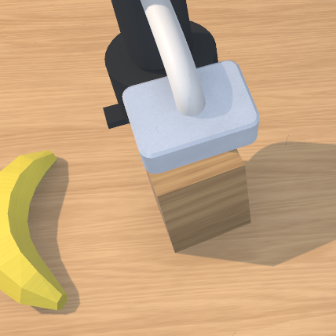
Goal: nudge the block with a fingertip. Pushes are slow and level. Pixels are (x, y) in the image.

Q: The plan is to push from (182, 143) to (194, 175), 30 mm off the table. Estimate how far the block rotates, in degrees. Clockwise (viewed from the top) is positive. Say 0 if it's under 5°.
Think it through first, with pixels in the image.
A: In the image, it goes mostly down.
The center of mass is at (196, 183).
The push's line passes through the center of mass.
Pushing down, through the center of mass, slides it with almost no turn.
Answer: 0
